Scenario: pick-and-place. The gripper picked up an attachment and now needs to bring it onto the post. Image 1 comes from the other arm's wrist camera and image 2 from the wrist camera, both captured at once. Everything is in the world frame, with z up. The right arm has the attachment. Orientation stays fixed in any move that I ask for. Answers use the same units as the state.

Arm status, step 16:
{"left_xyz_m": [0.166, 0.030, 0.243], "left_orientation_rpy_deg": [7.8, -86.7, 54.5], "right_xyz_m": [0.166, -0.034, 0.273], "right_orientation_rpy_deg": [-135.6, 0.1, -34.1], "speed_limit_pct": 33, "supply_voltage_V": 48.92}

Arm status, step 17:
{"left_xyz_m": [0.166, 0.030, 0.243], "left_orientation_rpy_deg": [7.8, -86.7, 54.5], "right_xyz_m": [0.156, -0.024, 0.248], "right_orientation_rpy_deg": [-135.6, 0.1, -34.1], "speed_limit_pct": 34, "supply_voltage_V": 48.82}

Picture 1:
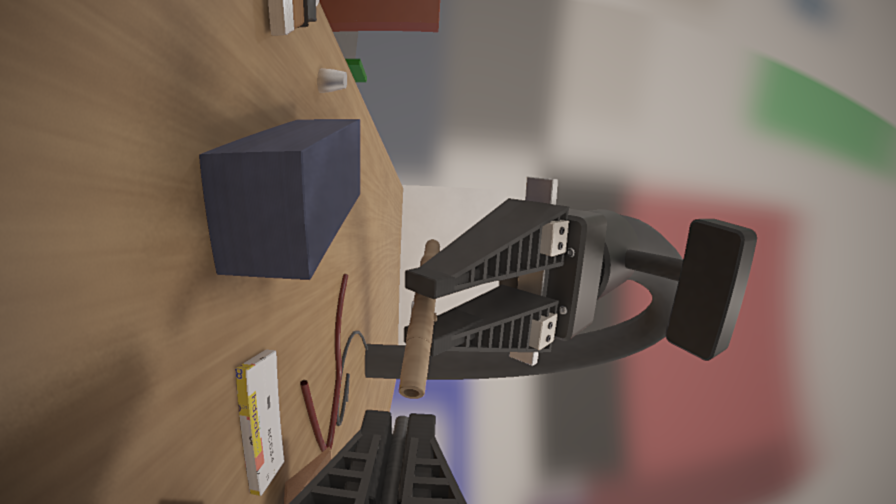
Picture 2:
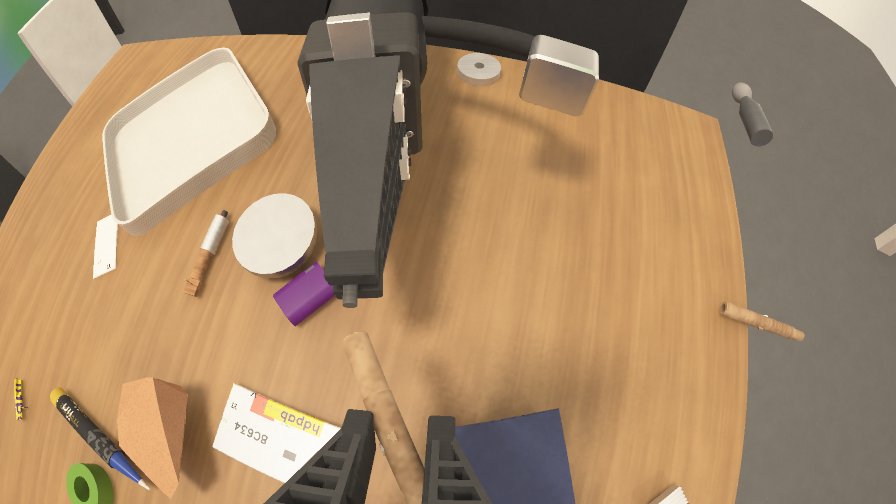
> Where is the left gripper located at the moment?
[0.166, 0.030, 0.243]
